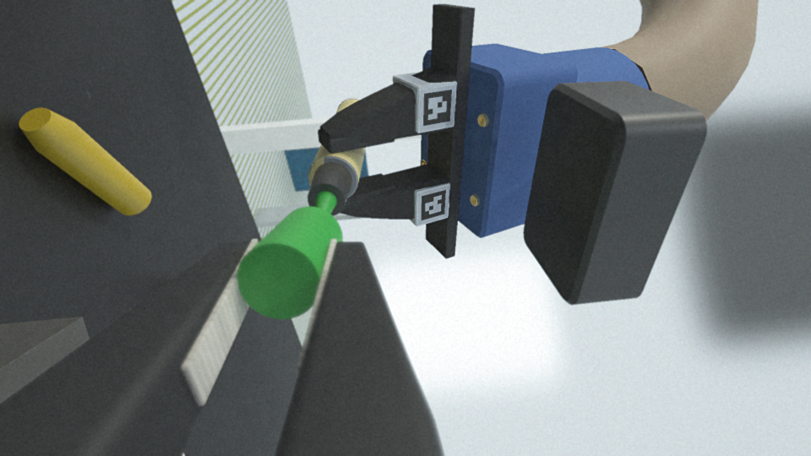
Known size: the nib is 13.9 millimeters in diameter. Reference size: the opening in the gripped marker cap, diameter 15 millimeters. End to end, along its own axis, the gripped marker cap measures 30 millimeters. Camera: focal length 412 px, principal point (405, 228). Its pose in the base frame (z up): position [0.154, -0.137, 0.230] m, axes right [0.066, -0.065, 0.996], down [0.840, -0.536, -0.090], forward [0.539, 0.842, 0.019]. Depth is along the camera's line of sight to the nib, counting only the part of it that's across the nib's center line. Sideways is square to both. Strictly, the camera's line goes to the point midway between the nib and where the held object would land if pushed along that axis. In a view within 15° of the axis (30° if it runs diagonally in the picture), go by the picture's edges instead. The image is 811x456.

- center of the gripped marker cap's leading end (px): (311, 236)
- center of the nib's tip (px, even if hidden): (320, 216)
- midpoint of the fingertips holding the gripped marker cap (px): (297, 255)
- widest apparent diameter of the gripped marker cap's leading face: 64 px
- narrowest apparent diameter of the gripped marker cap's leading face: 58 px
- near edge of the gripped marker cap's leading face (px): (322, 208)
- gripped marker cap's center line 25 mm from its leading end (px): (284, 273)
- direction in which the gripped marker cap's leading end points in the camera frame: [0.02, -0.31, 0.95]
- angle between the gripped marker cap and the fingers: 15°
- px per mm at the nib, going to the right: 3.3
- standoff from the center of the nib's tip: 14 mm
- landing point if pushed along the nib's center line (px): (320, 211)
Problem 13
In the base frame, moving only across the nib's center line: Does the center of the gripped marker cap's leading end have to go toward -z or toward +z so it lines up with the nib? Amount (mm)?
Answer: 0 mm
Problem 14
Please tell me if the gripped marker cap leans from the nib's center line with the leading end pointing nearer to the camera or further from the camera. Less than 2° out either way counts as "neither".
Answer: further
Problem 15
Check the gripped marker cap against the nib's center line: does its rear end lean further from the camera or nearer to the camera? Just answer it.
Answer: nearer
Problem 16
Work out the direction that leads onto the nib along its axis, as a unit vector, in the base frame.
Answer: [0.00, 1.00, 0.06]
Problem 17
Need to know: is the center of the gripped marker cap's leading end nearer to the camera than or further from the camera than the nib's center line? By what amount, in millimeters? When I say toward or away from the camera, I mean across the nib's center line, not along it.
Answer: nearer, 2 mm
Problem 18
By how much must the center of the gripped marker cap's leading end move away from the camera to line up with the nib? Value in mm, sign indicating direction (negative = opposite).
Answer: 2
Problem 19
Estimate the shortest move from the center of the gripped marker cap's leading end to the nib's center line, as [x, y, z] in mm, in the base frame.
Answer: [1.9, 0.0, -0.2]
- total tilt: 15°
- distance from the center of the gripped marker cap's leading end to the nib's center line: 2 mm
